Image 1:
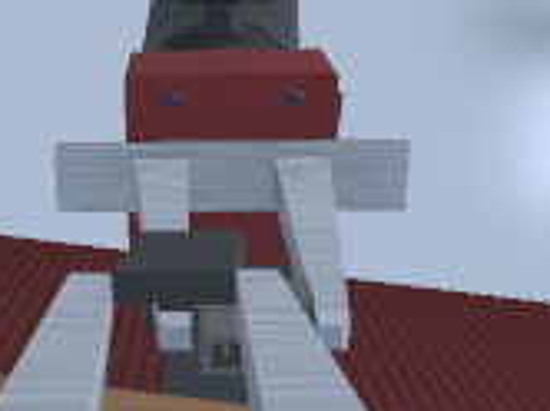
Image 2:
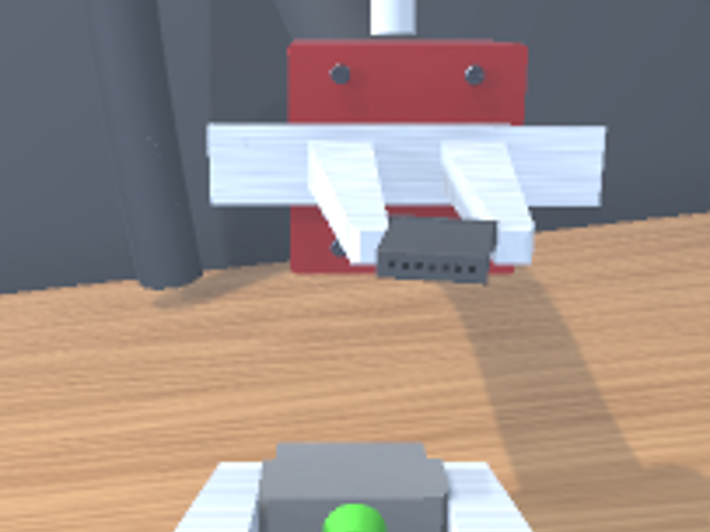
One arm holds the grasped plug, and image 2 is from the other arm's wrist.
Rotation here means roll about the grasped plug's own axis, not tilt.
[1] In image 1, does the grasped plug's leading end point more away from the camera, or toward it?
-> Away
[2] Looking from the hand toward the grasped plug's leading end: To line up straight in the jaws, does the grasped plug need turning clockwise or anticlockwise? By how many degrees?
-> Clockwise, 1.0°
